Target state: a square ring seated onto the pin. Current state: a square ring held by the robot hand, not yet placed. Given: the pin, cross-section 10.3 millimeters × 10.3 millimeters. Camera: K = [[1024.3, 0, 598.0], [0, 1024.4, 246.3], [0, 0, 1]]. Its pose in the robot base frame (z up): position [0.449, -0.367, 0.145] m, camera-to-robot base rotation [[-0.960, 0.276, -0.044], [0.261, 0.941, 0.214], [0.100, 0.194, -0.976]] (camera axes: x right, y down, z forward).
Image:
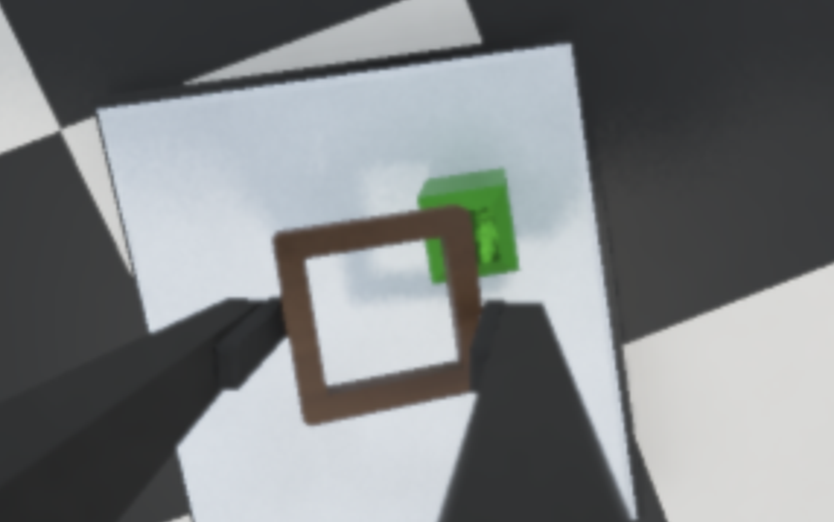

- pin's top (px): (468, 238)
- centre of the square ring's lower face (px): (382, 308)
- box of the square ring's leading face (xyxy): [269, 202, 486, 417]
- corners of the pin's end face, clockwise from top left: (435, 215), (491, 206), (500, 260), (445, 269)
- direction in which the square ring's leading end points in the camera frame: [-0.32, -0.12, 0.94]
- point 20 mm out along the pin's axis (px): (463, 277)
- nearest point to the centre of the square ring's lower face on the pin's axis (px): (467, 242)
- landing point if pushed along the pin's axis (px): (385, 302)
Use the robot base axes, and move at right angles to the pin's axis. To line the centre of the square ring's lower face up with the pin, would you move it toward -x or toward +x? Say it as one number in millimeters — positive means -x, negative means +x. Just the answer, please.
11.0
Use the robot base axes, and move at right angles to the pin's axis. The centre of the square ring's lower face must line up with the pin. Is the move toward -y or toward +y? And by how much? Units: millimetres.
4.5 mm -y
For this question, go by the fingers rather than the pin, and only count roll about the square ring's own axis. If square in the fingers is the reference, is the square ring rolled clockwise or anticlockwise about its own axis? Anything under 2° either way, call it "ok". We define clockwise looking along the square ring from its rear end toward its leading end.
anticlockwise
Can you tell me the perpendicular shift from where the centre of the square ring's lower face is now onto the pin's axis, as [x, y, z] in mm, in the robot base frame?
[-11.0, -4.5, 0.0]
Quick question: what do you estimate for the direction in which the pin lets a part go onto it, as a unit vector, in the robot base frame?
[0.00, 0.00, -1.00]
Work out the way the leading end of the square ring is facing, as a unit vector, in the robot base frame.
[0.23, 0.00, -0.97]
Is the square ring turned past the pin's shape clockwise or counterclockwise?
clockwise
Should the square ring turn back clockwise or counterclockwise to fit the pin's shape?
counterclockwise
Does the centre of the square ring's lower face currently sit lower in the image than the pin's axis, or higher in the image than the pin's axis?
lower
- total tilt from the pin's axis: 13°
